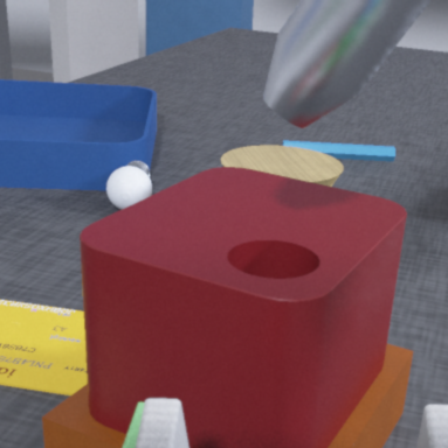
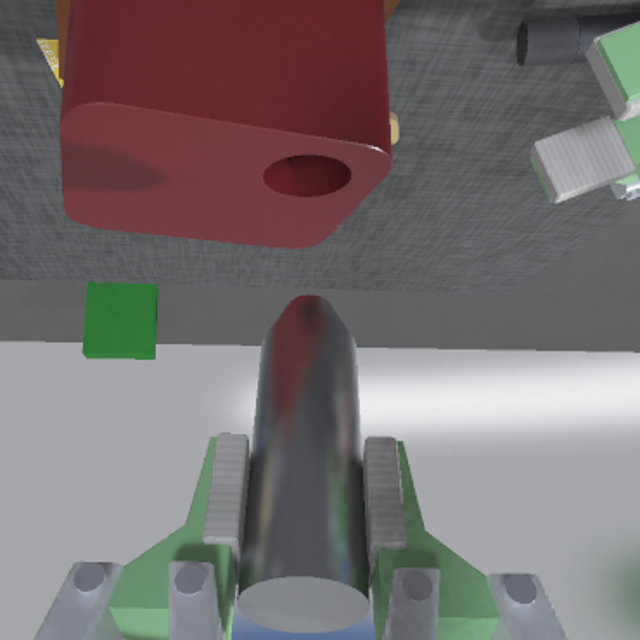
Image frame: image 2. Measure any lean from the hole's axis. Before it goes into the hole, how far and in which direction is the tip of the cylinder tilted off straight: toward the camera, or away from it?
32° away from the camera
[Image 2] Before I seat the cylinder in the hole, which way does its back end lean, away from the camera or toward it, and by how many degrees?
Toward the camera, by 32 degrees.
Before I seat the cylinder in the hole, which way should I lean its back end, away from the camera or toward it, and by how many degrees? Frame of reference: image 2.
Away from the camera, by 32 degrees.
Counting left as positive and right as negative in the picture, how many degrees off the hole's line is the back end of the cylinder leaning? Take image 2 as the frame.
2°
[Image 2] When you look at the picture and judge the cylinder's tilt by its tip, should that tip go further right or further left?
The tip should go further left.
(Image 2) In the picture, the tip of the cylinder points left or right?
right
